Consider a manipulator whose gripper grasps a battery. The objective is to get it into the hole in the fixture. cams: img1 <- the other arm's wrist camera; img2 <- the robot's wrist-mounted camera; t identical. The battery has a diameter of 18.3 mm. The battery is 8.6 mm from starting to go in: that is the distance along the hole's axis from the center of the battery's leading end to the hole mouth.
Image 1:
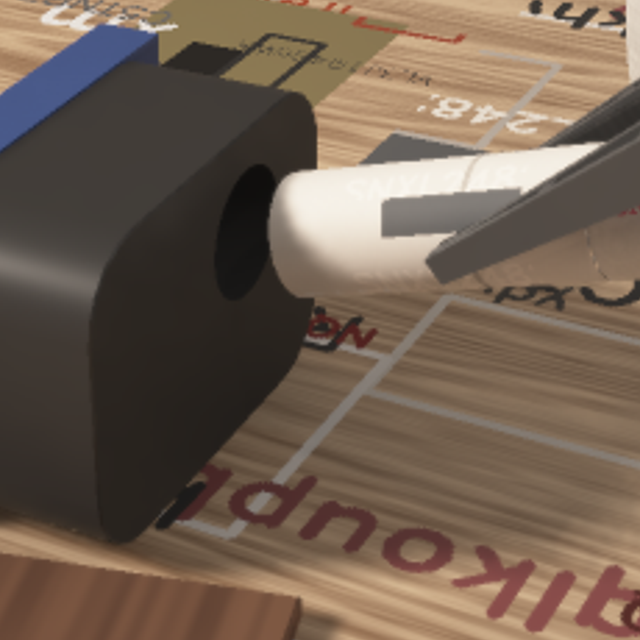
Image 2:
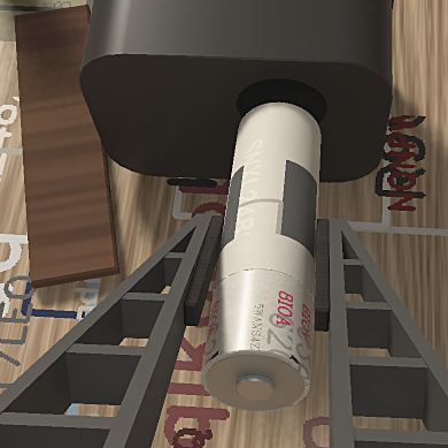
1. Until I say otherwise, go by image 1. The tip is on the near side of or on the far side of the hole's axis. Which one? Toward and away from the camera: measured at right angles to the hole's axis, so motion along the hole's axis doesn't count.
near side
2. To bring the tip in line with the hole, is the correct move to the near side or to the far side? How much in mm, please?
far side, 0.8 mm
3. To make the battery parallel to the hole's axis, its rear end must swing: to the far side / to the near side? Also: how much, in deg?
far side, 10°
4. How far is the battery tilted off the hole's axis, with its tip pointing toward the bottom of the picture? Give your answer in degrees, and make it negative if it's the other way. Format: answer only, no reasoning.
15
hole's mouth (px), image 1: [247, 232]
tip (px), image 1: [299, 235]
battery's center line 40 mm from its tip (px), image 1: [558, 215]
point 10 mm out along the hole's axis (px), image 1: [308, 246]
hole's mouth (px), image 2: [281, 107]
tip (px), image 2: [279, 135]
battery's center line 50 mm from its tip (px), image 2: [262, 313]
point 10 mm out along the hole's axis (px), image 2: [279, 144]
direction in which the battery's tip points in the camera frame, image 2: [0.06, -0.74, 0.67]
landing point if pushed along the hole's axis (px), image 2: [281, 103]
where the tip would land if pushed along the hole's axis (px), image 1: [246, 223]
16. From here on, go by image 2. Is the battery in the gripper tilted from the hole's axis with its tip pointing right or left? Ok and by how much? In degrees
right, 1°
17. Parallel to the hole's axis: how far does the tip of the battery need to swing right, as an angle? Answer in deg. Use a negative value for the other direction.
-1
